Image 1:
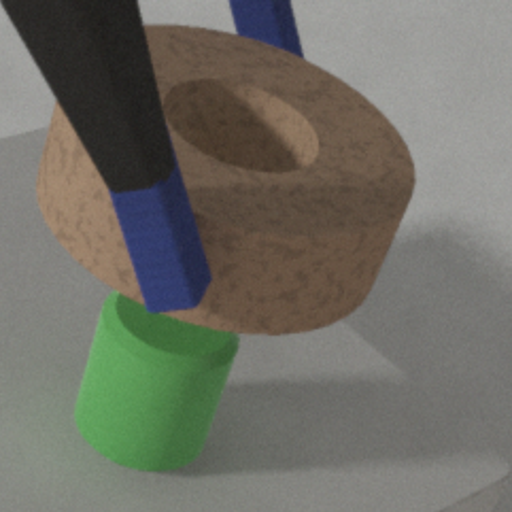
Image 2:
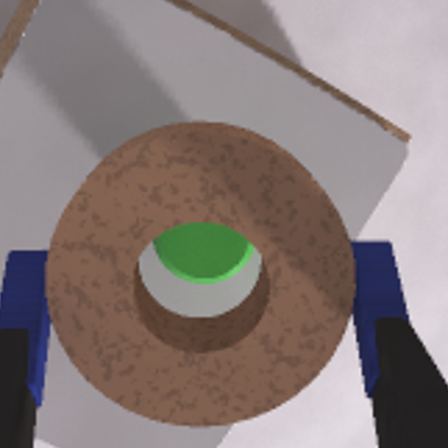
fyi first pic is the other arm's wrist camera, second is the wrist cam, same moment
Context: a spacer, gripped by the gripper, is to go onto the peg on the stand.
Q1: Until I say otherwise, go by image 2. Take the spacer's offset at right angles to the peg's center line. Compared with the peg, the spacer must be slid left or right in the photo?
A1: Right

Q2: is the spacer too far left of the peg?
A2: yes
